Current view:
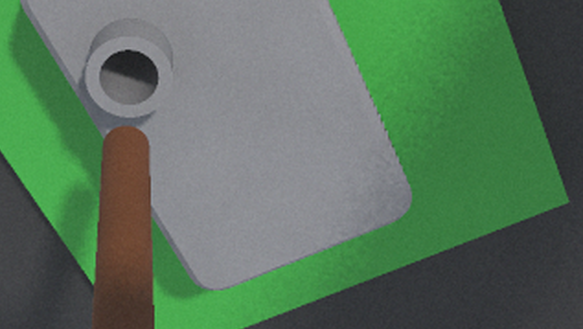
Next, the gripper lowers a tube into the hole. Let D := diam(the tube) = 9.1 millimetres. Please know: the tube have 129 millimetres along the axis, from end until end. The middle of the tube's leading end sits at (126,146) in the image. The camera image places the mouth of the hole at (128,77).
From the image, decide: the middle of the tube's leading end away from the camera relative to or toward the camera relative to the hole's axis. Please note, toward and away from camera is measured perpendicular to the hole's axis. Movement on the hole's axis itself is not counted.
away

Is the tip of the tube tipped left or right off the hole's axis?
left
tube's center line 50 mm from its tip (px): (123,306)
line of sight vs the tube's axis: 28 deg
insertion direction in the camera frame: [0.05, -0.54, 0.84]
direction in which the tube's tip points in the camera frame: [0.01, -0.55, 0.84]
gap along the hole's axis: 10.5 mm
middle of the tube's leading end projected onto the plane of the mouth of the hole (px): (128,122)
